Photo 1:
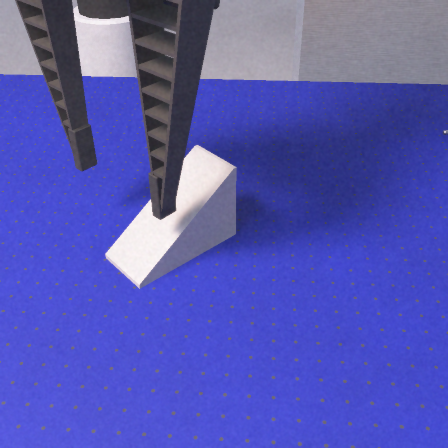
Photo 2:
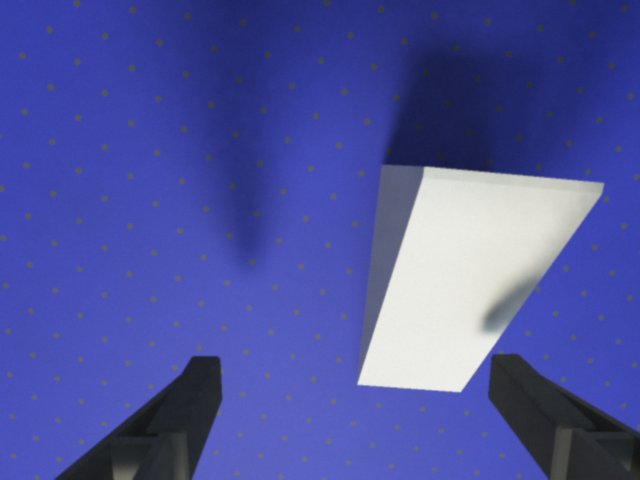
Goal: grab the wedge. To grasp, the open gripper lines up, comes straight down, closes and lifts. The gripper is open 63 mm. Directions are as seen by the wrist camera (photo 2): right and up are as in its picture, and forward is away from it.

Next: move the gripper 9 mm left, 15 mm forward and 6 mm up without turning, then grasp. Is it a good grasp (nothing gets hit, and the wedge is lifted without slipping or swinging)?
No

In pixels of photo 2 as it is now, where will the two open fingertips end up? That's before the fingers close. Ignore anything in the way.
(202, 336) and (433, 335)

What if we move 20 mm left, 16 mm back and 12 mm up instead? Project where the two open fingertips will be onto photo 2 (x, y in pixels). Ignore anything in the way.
(97, 343) and (421, 341)

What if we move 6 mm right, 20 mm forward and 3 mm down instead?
(259, 364) and (481, 363)

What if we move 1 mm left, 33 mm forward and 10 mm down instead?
(245, 375) and (443, 374)

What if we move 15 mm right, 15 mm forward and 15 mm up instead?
(291, 305) and (522, 304)
